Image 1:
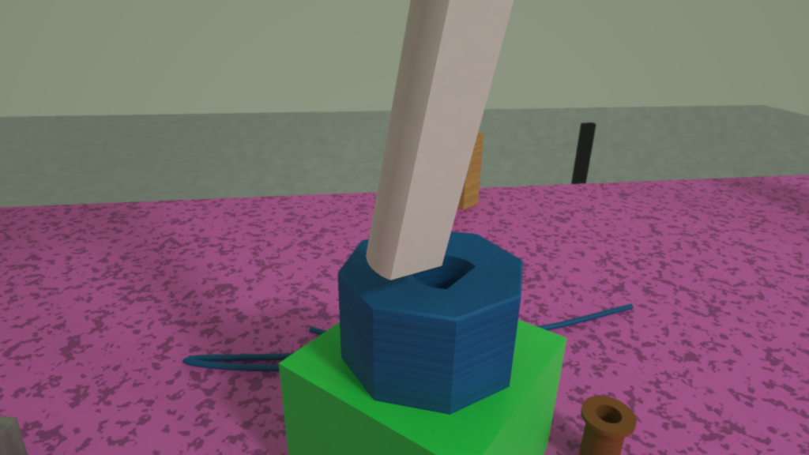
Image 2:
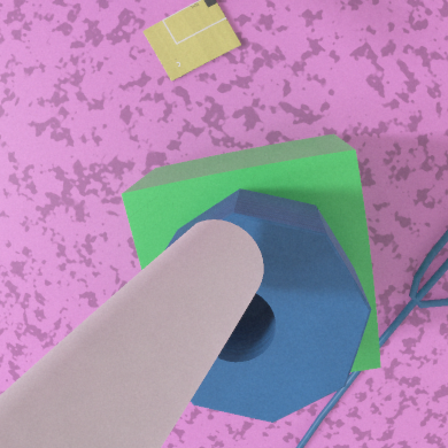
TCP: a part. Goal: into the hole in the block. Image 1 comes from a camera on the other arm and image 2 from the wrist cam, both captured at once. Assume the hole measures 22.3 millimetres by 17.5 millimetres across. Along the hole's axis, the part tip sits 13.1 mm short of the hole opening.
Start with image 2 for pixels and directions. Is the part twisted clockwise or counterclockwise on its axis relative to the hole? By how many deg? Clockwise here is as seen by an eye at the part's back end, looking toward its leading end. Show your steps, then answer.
Across its leading end, its midline runs from (183, 257) to (253, 272)
Matched to the hole, that would run from (184, 268) to (253, 261)
So it's rolled about 18° clockwise
Answer: Clockwise, 18°
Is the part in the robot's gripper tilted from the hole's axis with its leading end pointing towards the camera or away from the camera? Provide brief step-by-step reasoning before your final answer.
Leading end at (218, 264)
50 mm back along its center line: (128, 370)
If it were straight, that would be at (188, 366)
The difference has a component of 20.7 px away from the camera
At about 5.49 px/mm, that's 20.7 / 5.49 = 3.8 mm
Its back end leans asin(3.8 / 50) = 4° that way, so its leading end points towards the camera
Answer: Towards
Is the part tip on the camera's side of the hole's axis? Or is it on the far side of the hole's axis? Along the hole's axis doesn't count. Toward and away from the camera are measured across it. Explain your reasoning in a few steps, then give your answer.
Image 2: leading end at (218, 264), hole at (235, 325)
Image 1: leading end at (404, 260), hole at (445, 271)
Let g be the gap along the axis, d the offset away from image 2's camera, and s the offset to the right in image 2
s ≈ -7.3 mm
In image 2 it looks -13.6 mm out along the axis: 0.42 g + 0.91 d + 0.05 s = -13.6
In image 1 it looks 2.5 mm out along the axis: 0.87 g + 0.3 d + 0.38 s = 2.5
Solving: g = 13.2 mm, d = -20.6 mm
Answer: Camera's side
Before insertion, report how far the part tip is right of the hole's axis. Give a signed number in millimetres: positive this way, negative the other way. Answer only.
-7.3
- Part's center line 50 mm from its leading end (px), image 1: (442, 88)
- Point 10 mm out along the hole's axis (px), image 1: (446, 244)
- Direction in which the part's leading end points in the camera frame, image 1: [-0.18, 0.84, 0.51]
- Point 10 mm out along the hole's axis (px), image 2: (232, 342)
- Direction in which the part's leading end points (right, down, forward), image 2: [0.40, -0.44, 0.80]
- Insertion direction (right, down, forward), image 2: [0.22, -0.42, 0.88]
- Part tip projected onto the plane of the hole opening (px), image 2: (222, 248)
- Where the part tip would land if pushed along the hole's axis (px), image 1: (403, 299)
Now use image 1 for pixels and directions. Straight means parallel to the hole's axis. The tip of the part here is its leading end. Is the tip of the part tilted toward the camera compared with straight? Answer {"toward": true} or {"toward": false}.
{"toward": false}
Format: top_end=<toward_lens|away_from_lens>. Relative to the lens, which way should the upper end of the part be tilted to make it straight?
top_end=away_from_lens
